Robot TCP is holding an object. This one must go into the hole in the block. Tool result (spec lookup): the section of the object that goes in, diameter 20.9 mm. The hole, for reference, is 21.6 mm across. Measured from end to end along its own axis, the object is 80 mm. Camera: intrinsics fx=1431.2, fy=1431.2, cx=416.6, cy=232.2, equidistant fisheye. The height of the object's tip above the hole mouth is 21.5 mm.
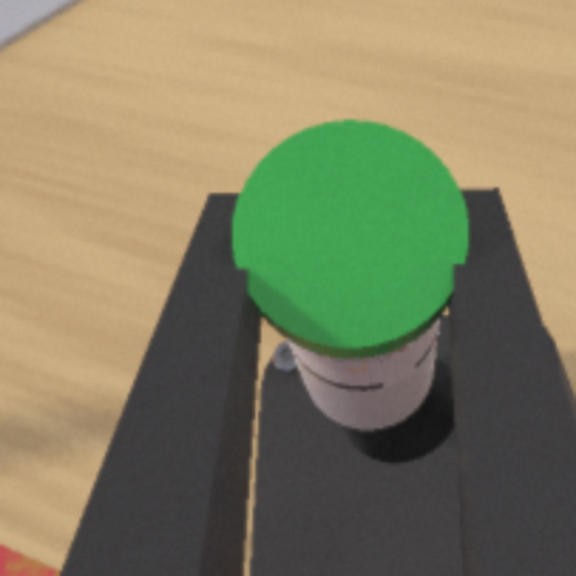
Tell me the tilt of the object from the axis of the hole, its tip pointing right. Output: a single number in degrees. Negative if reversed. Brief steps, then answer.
Tip at x=368, y=365
50 mm back along its center line: x=358, y=295
If it were straight, that would be at x=263, y=206
The difference has a component of 91.5 px right
At about 7.5 px/mm, that's 91.5 / 7.5 = 12.2 mm
Its rear end leans asin(12.2 / 50) = 14° that way, so its tip points left
Answer: -14
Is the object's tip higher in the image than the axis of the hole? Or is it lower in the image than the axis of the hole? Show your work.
Tip at x=368, y=365, hole at x=400, y=405
Gap along the axis ≈ 21.5 mm
Pushed straight in, it lands at x=402, y=416
Its miss has a component of 11.6 px toward the bottom of the picture
Scale that way ≈ 5.3 px/mm
Offset = 11.6 / 5.3 = 2.2 mm
Answer: Lower
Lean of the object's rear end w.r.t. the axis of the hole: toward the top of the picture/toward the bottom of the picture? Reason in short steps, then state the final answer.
Tip at x=368, y=365
50 mm back along its center line: x=358, y=295
If it were straight, that would be at x=263, y=206
The difference has a component of 87.5 px toward the bottom of the picture
At about 6.8 px/mm, that's 87.5 / 6.8 = 12.9 mm
Its rear end leans asin(12.9 / 50) = 15° that way, so its tip points toward the top of the picture
Answer: Down
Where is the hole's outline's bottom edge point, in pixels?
x=400, y=463
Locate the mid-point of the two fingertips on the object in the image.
x=354, y=217
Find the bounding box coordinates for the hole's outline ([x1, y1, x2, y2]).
[341, 349, 460, 463]
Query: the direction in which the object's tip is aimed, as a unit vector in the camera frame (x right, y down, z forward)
[-0.01, 0.27, 0.96]
